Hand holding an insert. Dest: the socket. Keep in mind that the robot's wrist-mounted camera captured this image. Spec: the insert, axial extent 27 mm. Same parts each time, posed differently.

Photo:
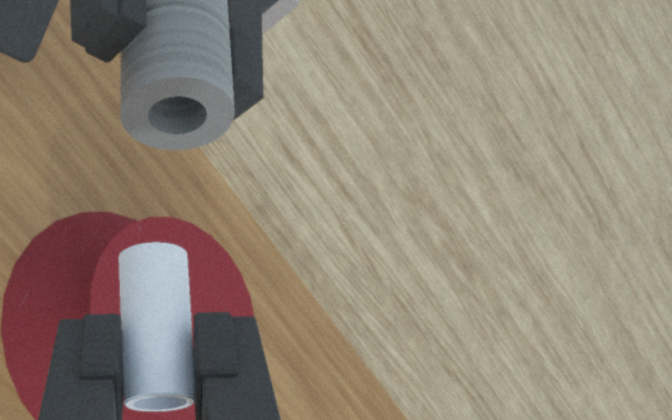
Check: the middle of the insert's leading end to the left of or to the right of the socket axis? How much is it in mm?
5.4 mm left
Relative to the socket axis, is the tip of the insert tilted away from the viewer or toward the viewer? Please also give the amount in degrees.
5° toward
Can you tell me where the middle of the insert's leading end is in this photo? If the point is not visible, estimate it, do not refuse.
(152, 256)
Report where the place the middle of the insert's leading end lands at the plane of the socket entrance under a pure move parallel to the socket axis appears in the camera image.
(150, 82)
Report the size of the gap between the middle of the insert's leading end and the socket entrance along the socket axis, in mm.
39.8

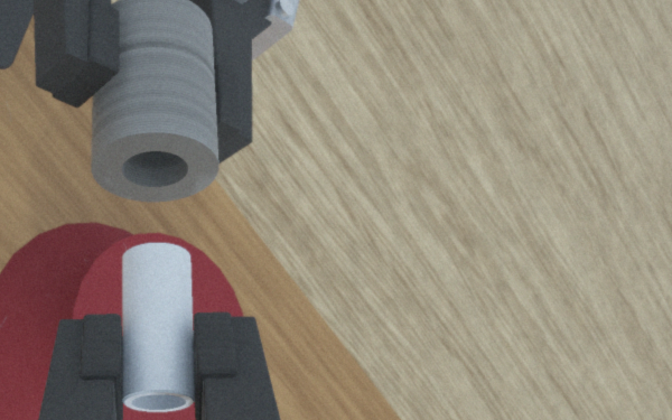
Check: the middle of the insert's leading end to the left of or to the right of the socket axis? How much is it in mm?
0.0 mm
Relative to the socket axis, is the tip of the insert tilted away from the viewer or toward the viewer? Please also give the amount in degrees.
0°
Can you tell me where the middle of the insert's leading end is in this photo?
(156, 258)
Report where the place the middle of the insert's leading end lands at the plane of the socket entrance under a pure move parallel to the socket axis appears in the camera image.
(155, 169)
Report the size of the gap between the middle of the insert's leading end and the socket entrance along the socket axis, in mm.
18.8

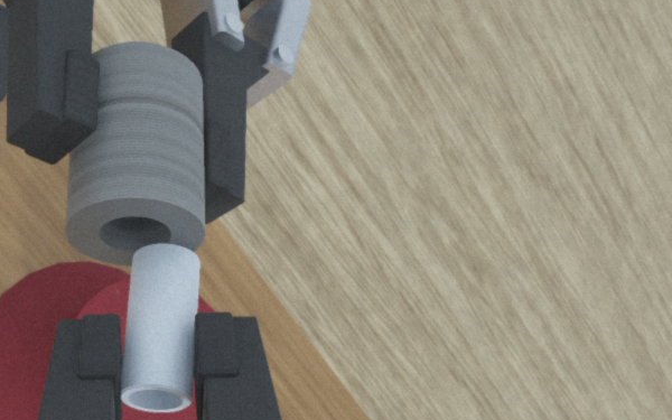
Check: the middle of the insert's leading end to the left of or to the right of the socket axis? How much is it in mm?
5.6 mm right
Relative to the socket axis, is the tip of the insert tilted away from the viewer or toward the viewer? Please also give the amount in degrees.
4° away
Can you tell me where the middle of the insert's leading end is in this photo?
(166, 261)
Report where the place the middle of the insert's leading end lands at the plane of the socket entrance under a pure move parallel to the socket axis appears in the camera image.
(166, 258)
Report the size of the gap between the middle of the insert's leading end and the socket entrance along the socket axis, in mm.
0.7
